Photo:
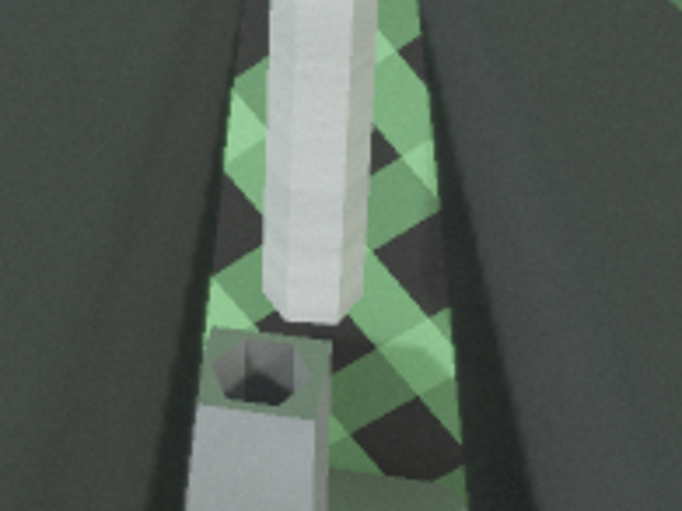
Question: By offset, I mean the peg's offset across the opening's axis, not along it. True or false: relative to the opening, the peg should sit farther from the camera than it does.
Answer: True
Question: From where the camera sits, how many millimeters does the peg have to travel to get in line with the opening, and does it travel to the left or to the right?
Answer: 5 mm, to the left
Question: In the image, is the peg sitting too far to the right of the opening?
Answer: Yes
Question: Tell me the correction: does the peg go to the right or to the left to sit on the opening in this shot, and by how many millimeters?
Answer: To the left, 5 millimeters
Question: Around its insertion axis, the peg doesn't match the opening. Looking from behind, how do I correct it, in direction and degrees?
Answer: Clockwise by 8°
